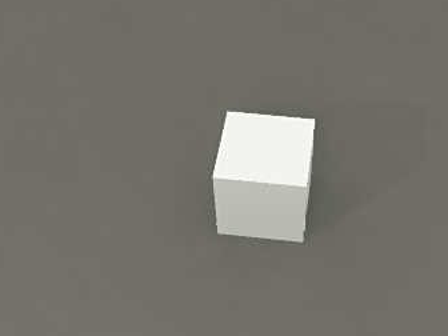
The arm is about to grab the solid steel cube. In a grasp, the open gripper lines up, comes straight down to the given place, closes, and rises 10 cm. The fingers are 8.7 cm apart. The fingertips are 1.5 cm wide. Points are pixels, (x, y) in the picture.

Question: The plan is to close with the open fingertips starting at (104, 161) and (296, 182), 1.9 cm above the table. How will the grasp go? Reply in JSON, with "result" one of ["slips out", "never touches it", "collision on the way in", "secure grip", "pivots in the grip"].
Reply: {"result": "collision on the way in"}
